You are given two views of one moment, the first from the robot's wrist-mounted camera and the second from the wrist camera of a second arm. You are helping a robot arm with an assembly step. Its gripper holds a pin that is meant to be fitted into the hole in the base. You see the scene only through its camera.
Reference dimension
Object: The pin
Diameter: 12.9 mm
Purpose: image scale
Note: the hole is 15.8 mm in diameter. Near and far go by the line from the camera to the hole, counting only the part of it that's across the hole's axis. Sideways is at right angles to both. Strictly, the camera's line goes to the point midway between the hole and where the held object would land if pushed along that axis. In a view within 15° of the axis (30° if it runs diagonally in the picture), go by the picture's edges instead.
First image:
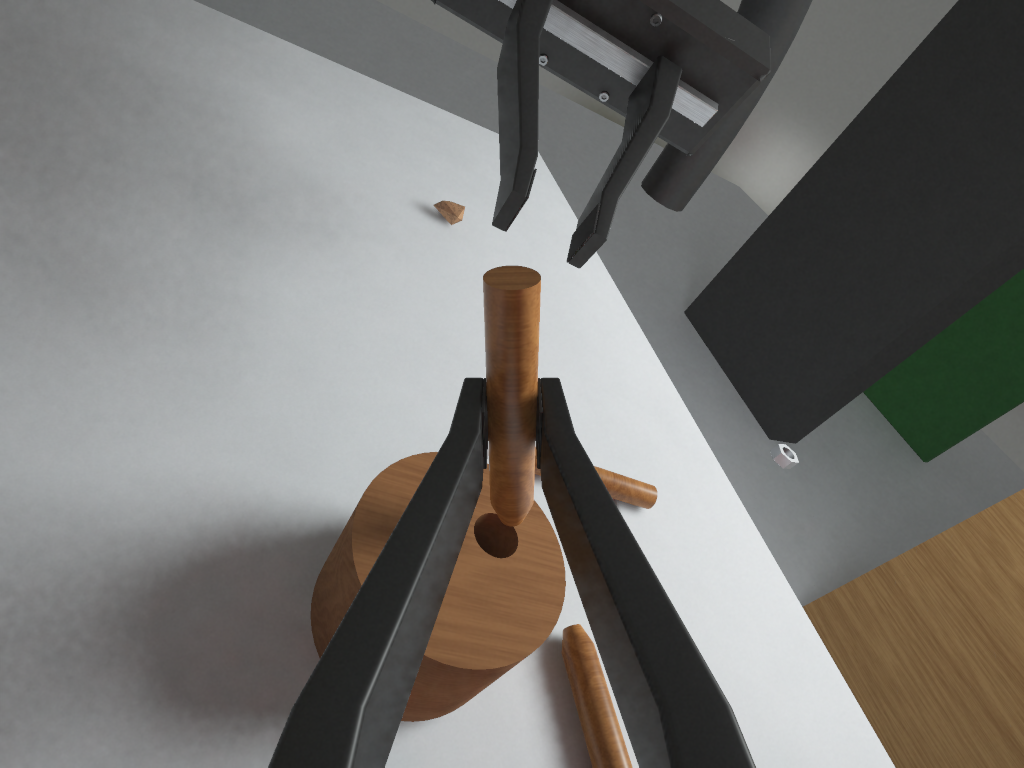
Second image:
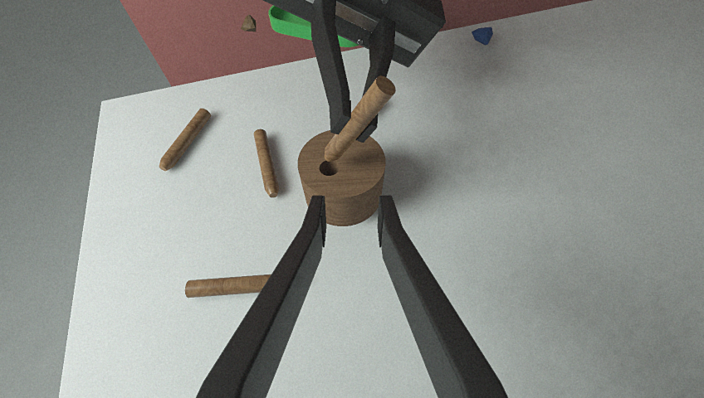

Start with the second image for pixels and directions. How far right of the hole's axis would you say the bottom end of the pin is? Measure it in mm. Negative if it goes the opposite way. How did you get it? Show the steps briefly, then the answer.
Bottom at [328, 157], hole at [329, 167]
Gap along the axis ≈ 11.7 mm
Pushed straight in, it lands at [329, 167]
Its miss has a component of 0.7 px right
Scale that way ≈ 1.28 px/mm
Offset = 0.7 / 1.28 = 0.5 mm
Answer: 0.5

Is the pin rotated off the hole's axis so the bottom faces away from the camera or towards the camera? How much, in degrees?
Away, 10 degrees

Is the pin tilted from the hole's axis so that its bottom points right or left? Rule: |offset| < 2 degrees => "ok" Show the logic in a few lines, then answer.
Bottom at [328, 157]
50 mm back along its center line: [360, 117]
If it were straight, that would be at [322, 104]
The difference has a component of 36.4 px right
At about 1.62 px/mm, that's 36.4 / 1.62 = 22.5 mm
Its top leans asin(22.5 / 50) = 27° that way, so its bottom points left
Answer: Left
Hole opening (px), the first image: [496, 535]
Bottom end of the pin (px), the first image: [512, 516]
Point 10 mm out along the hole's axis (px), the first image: [510, 518]
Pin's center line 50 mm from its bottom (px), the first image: [512, 382]
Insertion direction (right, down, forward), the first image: [-0.46, 0.66, 0.59]
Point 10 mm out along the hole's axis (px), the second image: [328, 159]
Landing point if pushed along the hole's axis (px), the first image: [494, 535]
